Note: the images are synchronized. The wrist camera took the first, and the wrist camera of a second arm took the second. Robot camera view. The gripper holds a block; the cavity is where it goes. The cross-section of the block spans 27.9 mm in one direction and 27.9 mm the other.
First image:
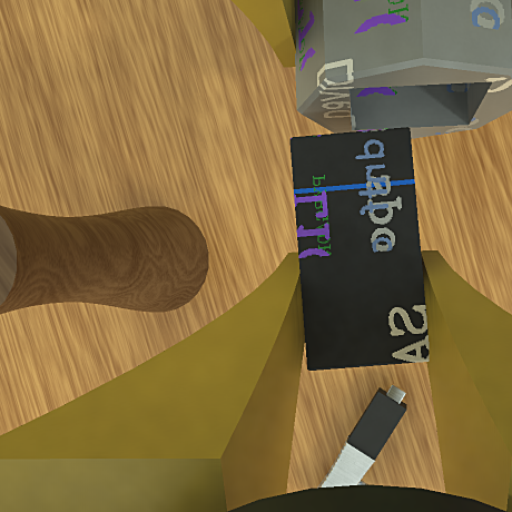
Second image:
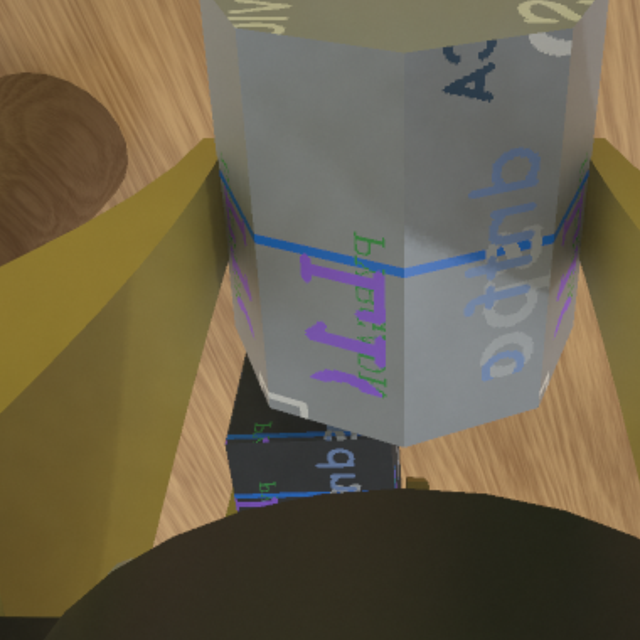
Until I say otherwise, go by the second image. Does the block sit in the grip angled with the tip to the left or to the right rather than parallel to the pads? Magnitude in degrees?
left, 4°

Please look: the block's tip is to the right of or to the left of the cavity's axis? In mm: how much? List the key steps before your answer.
Tip at (314, 383), cavity at (407, 332)
Gap along the axis ≈ 10.0 mm
Pushed straight in, it lands at (311, 339)
Its miss has a component of 96.1 px to the left
Scale that way ≈ 5.69 px/mm
Offset = 96.1 / 5.69 = 16.9 mm
So: left, 16.9 mm

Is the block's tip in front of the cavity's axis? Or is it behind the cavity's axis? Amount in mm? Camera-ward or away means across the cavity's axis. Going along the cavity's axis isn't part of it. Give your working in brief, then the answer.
The second image: tip at (314, 383), cavity at (407, 332)
The first image: tip at (350, 147), cavity at (414, 108)
Let g be the gap along the axis, d the offset away from the second image's camera, and s the offset to the right in the second image
s ≈ -16.9 mm
In the second image it looks 9.2 mm out along the axis: 0.79 g - 0.61 d - 0.04 s = 9.2
In the first image it looks 8.3 mm out along the axis: 0.95 g + 0.31 d + 0.05 s = 8.3
Solving: g = 10.0 mm, d = -1.1 mm
So: in front, 1.1 mm

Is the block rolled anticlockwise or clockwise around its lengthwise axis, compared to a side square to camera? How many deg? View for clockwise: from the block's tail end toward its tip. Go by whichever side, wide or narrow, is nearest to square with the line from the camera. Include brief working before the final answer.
Across its tip, its midline runs from (239, 386) to (389, 381)
Square to the camera, that would run from (238, 394) to (388, 373)
So it's rolled about 9° anticlockwise
So: anticlockwise, 9°

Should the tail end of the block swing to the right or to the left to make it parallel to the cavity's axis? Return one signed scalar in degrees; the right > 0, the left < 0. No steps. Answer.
-2

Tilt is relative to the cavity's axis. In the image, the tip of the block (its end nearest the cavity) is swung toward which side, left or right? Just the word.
left

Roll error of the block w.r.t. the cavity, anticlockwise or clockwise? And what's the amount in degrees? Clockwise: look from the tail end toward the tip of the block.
0°
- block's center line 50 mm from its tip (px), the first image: (367, 345)
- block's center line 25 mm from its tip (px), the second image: (325, 483)
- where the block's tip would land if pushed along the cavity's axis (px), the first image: (349, 108)
